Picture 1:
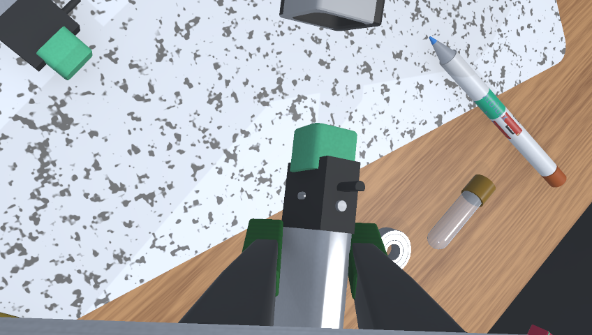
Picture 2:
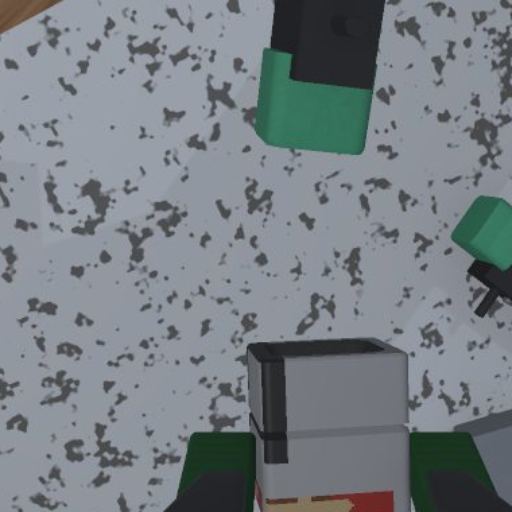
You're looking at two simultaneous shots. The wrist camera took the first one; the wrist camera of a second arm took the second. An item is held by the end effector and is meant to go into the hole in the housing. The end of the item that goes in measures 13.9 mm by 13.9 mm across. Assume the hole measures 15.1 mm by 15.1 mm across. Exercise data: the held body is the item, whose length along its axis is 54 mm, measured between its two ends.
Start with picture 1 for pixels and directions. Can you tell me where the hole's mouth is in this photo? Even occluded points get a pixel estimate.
(328, 21)
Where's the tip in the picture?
(325, 130)
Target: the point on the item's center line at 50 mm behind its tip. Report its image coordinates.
(306, 317)
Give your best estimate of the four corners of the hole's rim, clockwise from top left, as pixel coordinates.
(291, 18), (320, 12), (367, 24), (335, 29)
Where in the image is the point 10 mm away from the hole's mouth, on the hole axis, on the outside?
(323, 58)
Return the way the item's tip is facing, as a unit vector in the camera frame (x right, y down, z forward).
[0.11, -0.98, 0.14]
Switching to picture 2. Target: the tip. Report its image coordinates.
(307, 143)
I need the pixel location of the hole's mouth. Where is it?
(322, 347)
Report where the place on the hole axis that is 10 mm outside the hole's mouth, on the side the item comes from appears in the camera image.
(320, 279)
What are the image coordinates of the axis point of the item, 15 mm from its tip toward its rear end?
(321, 32)
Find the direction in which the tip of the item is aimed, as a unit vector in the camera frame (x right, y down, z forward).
[-0.12, 0.94, 0.33]
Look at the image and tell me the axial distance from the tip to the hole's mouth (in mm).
29 mm
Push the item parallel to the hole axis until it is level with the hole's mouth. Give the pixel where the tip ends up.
(313, 350)
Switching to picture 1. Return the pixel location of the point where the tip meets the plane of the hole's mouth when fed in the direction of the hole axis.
(340, 21)
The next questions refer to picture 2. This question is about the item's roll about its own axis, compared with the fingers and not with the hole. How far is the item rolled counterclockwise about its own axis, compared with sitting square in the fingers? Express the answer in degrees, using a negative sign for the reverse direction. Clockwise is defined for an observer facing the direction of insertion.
-27
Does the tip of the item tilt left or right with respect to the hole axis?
left
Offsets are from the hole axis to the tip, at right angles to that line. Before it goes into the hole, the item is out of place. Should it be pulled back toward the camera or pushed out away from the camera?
Pushed out
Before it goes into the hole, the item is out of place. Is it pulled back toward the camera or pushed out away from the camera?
Pulled back
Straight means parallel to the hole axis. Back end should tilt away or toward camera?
away
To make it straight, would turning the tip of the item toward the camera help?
Yes
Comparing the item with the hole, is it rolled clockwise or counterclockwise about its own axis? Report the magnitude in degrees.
counterclockwise, 3°
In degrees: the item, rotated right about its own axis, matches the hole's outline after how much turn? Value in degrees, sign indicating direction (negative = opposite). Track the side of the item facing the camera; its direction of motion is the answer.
-3
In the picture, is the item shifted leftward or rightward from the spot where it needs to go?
It's shifted leftward.
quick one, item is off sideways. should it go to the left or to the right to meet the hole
to the right
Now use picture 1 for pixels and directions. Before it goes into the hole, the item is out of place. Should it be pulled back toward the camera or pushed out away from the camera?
Pushed out
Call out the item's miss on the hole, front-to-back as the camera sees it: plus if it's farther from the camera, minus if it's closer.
-2 mm
